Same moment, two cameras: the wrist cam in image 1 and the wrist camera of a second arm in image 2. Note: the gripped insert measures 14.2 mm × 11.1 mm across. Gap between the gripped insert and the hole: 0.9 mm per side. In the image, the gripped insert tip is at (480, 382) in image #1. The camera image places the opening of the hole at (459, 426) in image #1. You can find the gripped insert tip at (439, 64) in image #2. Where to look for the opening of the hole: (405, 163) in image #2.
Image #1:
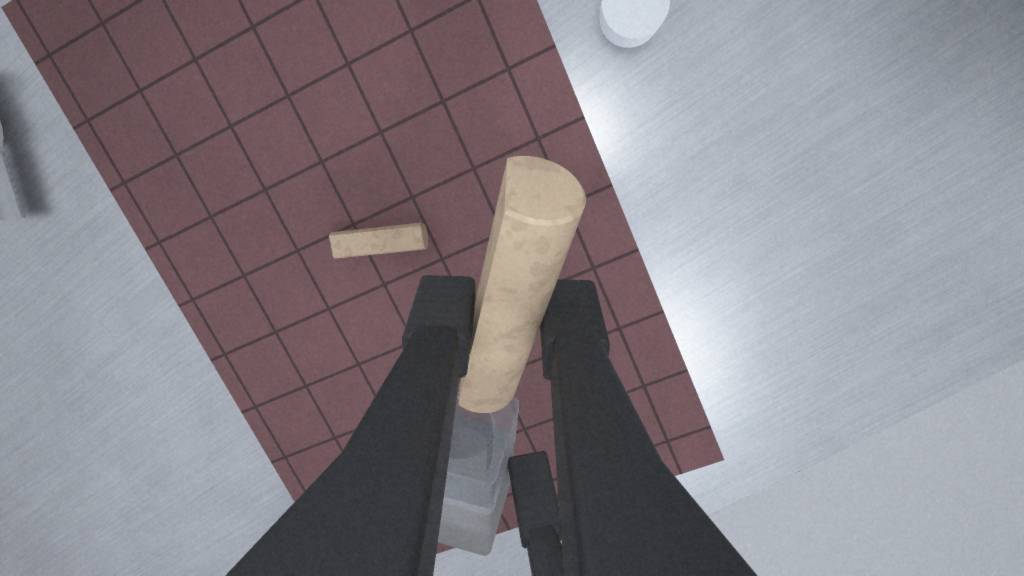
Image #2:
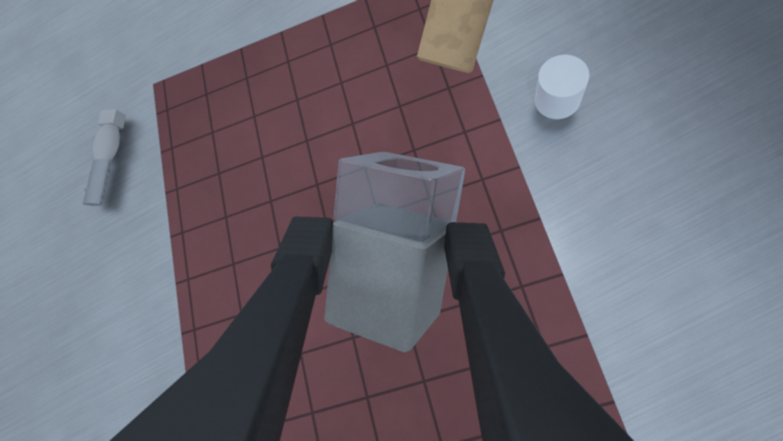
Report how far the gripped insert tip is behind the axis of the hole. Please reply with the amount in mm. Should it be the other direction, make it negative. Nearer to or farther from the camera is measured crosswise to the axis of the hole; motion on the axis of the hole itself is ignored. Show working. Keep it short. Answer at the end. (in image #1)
Image #1: tip at (480, 382), hole at (459, 426)
Image #2: tip at (439, 64), hole at (405, 163)
Let g be the gap along the axis, d the offset away from image #1's camera, and s the offset to the right in image #1
s ≈ 4.5 mm
In image #1 it looks 8.3 mm out along the axis: 0.53 g + 0.85 d - 0.03 s = 8.3
In image #2 it looks 21.3 mm out along the axis: 0.99 g + 0.16 d - 0.01 s = 21.3
Solving: g = 22.2 mm, d = -3.9 mm
So: -3.9
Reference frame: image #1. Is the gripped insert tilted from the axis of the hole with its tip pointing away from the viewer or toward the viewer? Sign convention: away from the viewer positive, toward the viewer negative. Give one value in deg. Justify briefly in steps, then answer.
Tip at (480, 382)
50 mm back along its center line: (535, 187)
If it were straight, that would be at (487, 166)
The difference has a component of 16.0 px toward the viewer
At about 4.19 px/mm, that's 16.0 / 4.19 = 3.8 mm
Its tail end leans asin(3.8 / 50) = 4° that way, so its tip points away from the viewer
So: 4
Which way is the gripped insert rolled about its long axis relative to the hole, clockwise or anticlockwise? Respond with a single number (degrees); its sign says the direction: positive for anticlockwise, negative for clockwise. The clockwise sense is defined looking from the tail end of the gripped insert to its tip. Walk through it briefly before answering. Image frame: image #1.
Across its tip, its midline runs from (455, 379) to (505, 385)
Matched to the hole, that would run from (456, 374) to (504, 390)
So it's rolled about 14° anticlockwise
So: 14
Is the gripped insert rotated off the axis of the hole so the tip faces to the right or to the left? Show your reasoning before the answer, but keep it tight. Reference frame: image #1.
Tip at (480, 382)
50 mm back along its center line: (535, 187)
If it were straight, that would be at (487, 166)
The difference has a component of 47.7 px to the right
At about 7.33 px/mm, that's 47.7 / 7.33 = 6.5 mm
Its tail end leans asin(6.5 / 50) = 7° that way, so its tip points to the left
So: Left
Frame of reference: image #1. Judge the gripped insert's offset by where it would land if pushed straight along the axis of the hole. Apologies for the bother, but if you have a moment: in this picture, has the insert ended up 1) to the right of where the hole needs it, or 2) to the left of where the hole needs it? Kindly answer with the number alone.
1
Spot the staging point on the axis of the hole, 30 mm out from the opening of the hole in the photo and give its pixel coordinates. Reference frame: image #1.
(457, 342)
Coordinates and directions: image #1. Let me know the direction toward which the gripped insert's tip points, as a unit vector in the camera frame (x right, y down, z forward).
[-0.19, 0.64, 0.74]
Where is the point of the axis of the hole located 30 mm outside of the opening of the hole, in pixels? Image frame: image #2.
(424, 24)
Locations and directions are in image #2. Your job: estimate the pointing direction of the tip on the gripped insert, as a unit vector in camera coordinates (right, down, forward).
[-0.24, 0.90, 0.37]
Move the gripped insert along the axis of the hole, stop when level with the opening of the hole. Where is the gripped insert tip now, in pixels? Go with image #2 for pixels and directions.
(423, 168)
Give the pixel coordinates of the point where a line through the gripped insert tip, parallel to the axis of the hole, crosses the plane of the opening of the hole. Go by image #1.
(479, 440)
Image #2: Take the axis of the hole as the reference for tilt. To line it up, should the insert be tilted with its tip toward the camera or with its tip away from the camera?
Tilt it 5° with its tip toward the camera.
